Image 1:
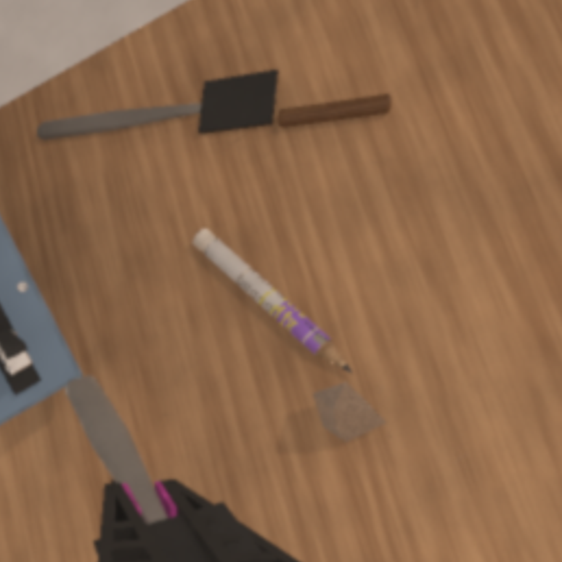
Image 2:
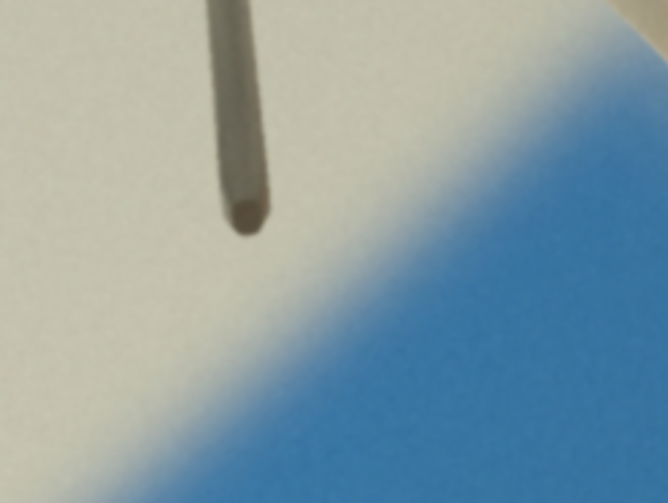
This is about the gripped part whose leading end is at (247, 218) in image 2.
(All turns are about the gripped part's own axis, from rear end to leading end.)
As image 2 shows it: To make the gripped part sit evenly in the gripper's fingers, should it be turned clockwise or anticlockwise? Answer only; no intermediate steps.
Anticlockwise
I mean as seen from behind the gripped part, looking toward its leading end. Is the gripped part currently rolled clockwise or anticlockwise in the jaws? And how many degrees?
14.8° anticlockwise
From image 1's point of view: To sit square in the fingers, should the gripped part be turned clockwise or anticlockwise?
Clockwise
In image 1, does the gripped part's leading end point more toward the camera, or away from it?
Away
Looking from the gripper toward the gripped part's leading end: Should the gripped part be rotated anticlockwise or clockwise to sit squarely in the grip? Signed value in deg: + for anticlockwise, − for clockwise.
-14.8
